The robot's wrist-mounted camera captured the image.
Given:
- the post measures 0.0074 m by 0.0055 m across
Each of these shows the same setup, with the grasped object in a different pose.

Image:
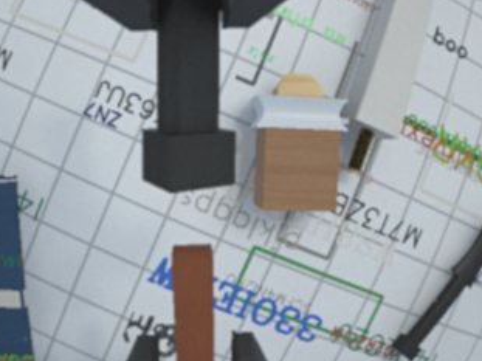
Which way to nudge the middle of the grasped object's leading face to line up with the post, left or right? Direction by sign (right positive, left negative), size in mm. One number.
0
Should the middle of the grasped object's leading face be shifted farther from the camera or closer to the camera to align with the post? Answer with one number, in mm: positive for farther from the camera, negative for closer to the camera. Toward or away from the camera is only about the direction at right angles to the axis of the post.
2
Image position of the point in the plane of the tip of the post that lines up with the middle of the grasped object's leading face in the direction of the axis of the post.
(190, 252)

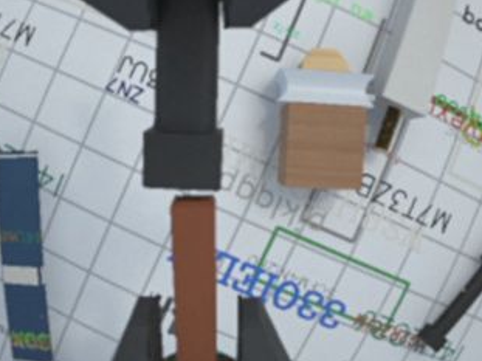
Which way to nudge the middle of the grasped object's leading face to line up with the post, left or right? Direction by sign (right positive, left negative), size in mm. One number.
1
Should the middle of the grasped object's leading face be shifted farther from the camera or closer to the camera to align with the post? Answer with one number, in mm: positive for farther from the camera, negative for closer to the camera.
0
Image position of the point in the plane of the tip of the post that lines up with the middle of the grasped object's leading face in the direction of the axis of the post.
(184, 197)

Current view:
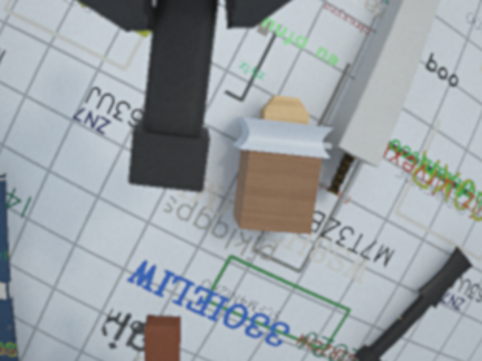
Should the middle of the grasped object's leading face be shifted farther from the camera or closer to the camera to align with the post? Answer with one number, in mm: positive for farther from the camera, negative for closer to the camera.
2
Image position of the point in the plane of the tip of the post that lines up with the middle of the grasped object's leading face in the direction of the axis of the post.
(163, 326)

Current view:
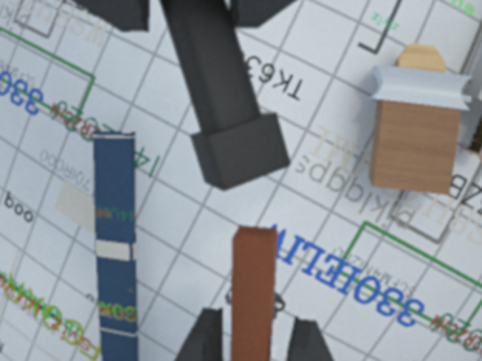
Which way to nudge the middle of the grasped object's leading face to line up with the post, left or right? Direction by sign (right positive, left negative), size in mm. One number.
2
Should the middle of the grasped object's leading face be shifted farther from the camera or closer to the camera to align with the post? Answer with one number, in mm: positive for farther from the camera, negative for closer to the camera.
1
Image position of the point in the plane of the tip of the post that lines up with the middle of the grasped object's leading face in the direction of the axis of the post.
(246, 232)

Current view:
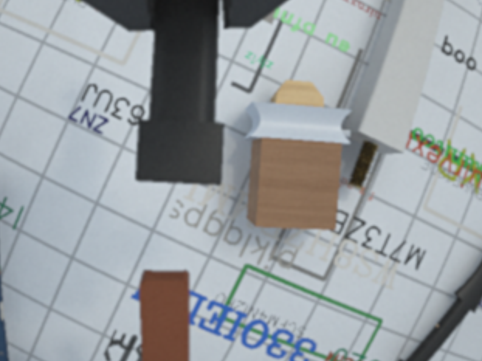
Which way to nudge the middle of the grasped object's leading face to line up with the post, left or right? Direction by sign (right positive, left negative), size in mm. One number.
-2
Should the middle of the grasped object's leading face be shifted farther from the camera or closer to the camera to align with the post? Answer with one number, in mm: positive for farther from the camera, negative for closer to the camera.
-6
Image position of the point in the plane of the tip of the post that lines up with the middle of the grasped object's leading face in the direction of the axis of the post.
(179, 261)

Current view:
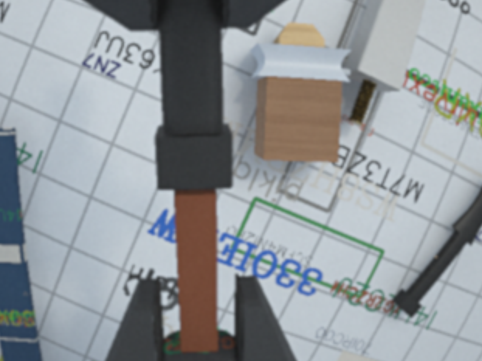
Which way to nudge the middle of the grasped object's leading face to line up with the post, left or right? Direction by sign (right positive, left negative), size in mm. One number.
0
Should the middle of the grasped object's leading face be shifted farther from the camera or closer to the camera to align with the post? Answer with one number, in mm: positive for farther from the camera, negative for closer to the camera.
0
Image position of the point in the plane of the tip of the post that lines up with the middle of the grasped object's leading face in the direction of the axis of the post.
(194, 185)

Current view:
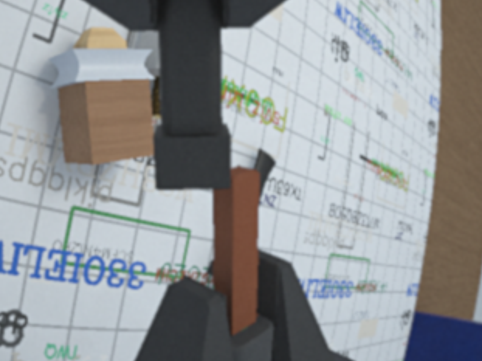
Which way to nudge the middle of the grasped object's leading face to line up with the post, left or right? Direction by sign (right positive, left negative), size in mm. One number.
8
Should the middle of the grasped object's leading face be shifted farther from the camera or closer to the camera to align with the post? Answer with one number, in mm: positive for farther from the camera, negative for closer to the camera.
6
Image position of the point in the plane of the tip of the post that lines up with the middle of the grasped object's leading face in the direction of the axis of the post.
(193, 181)

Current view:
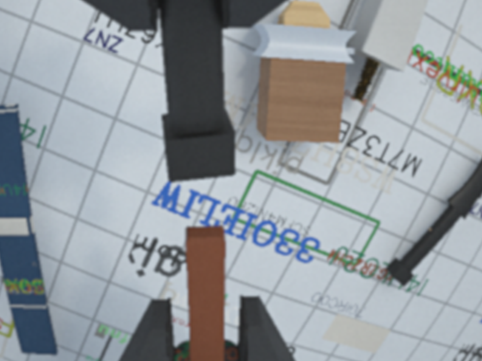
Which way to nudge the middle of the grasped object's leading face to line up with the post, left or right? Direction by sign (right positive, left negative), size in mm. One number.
1
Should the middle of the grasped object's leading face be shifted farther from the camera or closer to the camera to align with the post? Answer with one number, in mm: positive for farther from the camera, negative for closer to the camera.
-8
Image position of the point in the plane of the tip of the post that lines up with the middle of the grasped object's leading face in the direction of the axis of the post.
(200, 208)
